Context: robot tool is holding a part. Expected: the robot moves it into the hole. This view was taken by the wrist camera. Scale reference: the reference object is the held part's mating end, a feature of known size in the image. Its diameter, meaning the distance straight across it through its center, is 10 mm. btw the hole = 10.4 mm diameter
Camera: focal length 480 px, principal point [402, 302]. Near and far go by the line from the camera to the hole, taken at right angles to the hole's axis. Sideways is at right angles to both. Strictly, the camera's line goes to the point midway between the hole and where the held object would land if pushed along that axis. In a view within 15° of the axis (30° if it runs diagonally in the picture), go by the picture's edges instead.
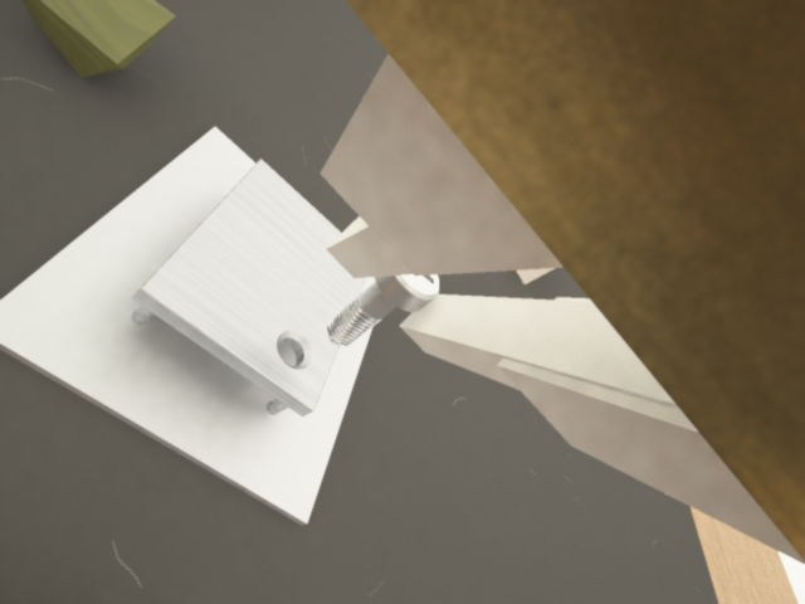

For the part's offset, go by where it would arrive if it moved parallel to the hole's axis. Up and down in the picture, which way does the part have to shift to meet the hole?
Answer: Up
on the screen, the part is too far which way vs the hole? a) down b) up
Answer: a
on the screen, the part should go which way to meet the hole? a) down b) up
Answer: b
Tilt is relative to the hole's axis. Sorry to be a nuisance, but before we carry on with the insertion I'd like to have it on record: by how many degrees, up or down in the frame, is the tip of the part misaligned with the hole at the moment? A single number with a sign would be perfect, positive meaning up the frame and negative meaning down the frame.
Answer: -5.8°
